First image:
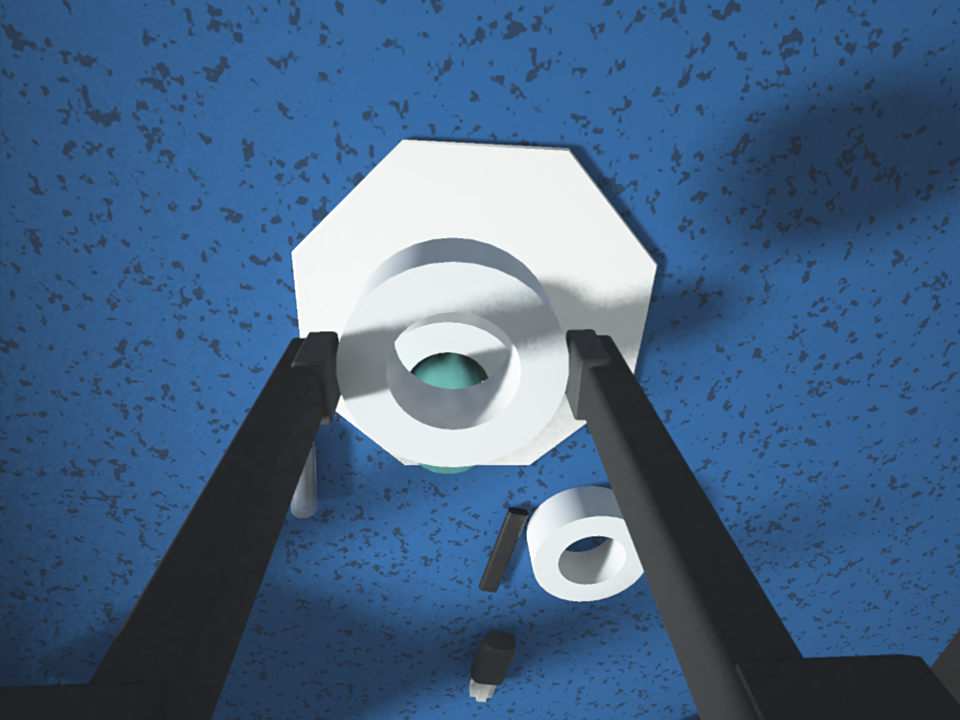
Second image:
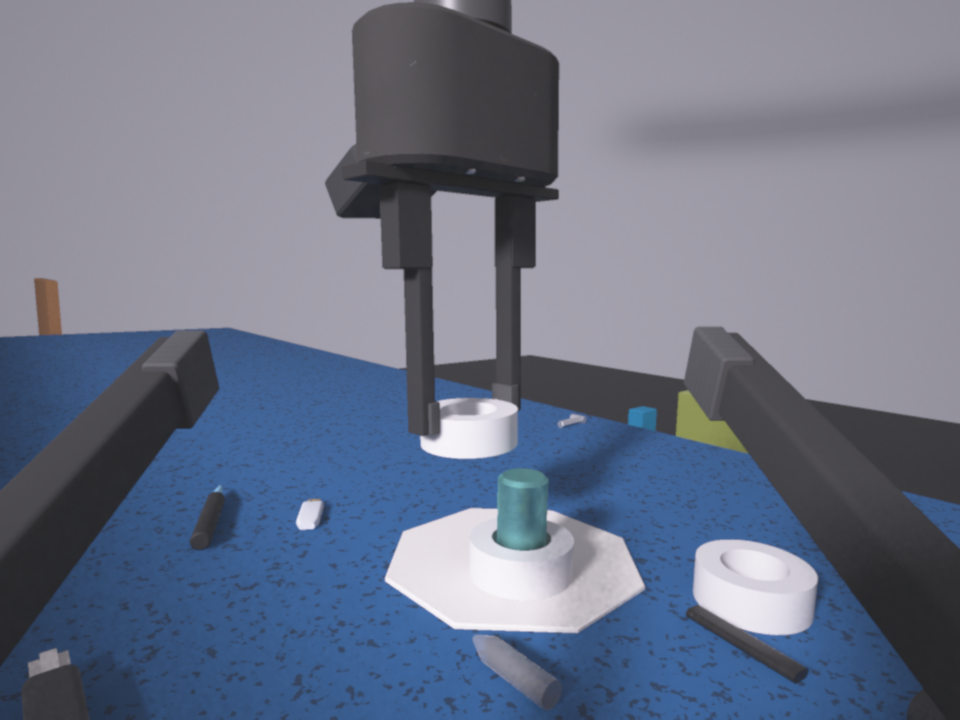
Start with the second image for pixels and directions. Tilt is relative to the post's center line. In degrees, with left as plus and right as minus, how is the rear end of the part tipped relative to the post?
+2°

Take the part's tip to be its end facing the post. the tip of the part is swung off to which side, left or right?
right

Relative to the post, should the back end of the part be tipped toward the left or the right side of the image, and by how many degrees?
Toward the right side, 2 degrees

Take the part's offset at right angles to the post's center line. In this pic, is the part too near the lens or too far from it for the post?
Too far

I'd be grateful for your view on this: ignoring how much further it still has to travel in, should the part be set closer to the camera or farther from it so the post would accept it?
closer

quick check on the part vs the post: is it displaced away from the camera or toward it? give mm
away from the camera, 27.3 mm

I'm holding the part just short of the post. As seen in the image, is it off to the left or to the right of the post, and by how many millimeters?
To the left, 27.8 mm

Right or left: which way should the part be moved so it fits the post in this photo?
right

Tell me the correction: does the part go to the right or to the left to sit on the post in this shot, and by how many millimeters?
To the right, 27.8 millimeters
